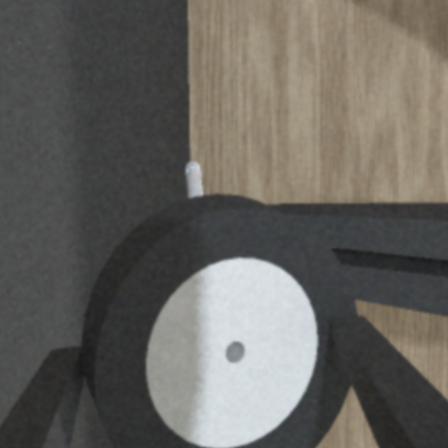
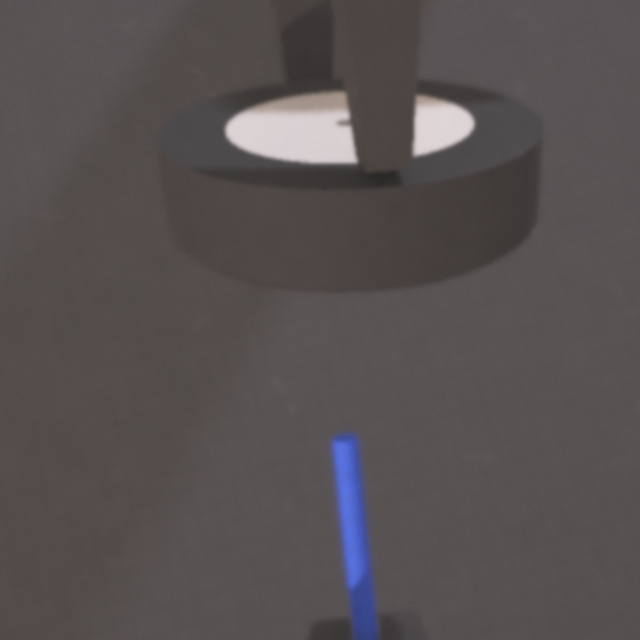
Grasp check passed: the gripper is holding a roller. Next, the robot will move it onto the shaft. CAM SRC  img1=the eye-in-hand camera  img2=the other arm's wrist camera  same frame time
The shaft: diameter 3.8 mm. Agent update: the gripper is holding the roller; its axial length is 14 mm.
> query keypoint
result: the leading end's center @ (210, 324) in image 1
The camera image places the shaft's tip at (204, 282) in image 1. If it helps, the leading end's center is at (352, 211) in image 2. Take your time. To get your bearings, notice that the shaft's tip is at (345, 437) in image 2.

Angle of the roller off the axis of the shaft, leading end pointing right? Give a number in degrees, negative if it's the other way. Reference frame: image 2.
-3.5
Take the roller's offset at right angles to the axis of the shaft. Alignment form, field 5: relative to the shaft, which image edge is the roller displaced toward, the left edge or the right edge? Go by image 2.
Right edge
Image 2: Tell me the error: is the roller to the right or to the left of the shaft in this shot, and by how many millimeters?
To the right, 5 millimeters
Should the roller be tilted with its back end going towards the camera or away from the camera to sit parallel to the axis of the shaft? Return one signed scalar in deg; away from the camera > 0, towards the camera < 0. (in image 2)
17.6
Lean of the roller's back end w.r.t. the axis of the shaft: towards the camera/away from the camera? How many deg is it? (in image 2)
Towards, 17.6°
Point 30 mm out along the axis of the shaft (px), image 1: (210, 336)
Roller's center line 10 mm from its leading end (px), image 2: (350, 147)
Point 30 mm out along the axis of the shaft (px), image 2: (324, 246)
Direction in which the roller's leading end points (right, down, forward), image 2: [0.03, 0.91, 0.41]
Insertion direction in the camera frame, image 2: [0.10, 0.99, 0.11]
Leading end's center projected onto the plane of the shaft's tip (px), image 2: (374, 433)
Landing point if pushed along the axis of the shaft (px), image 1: (203, 264)
